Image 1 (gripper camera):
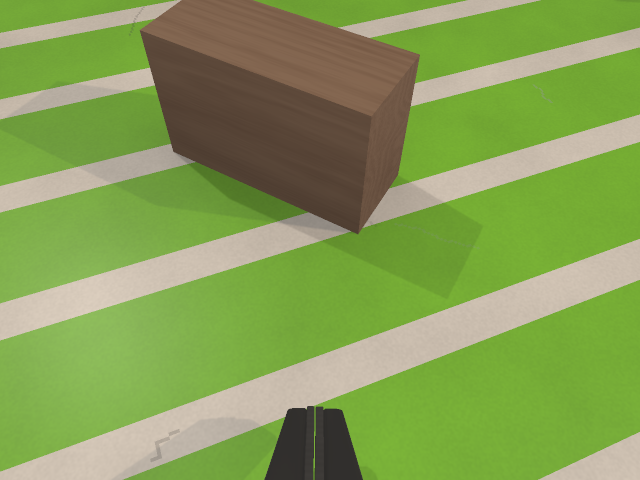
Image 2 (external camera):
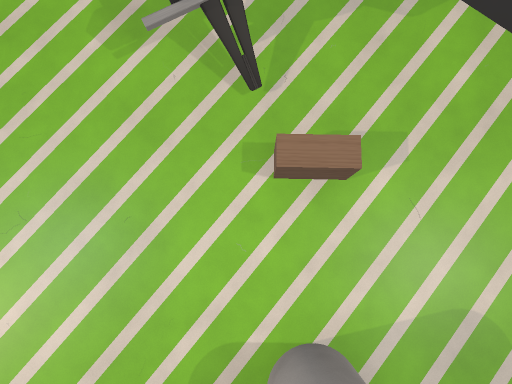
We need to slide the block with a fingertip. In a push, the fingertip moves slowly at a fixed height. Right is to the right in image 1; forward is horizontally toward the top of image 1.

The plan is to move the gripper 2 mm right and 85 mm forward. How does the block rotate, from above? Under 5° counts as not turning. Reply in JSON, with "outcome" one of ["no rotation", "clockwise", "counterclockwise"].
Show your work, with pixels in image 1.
The push goes from [314, 419] to [325, 118].
In image 1, it goes mostly up.
The center of mass is at [281, 109]. Projected to the push's height, it's at [282, 135].
The push's line passes right of the center of mass.
Pushing up, right of the center of mass, turns it counterclockwise.
Answer: {"outcome": "counterclockwise"}

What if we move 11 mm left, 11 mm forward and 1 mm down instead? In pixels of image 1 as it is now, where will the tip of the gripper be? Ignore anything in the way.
[259, 364]

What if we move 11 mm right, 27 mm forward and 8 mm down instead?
[363, 314]

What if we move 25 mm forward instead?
[315, 304]
